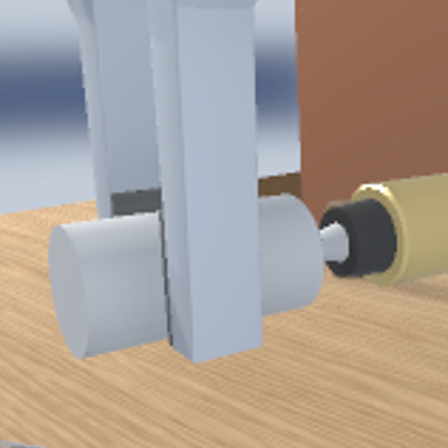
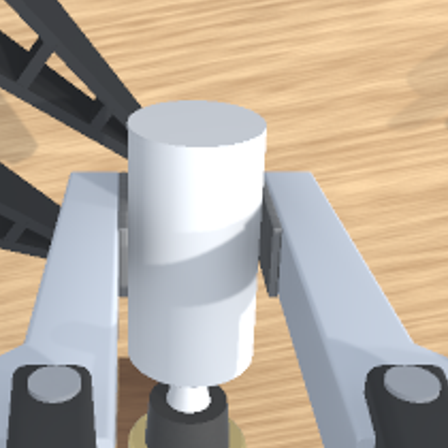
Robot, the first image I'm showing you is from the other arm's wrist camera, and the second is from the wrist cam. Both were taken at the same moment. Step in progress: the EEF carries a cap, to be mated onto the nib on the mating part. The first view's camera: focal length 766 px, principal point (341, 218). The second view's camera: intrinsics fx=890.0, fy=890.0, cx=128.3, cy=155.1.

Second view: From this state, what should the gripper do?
It's lined up and straight, so push it straight on.
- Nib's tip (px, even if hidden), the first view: (313, 247)
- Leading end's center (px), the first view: (294, 250)
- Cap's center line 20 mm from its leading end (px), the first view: (174, 272)
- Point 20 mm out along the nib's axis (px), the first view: (197, 268)
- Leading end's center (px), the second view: (189, 350)
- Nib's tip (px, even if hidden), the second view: (189, 371)
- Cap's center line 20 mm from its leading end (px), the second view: (193, 226)
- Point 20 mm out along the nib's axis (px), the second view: (192, 249)
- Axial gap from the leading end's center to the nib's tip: 3.6 mm
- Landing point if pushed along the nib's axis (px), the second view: (189, 371)
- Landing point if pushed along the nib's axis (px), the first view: (313, 247)
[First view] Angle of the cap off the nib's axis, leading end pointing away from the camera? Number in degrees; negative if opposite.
0
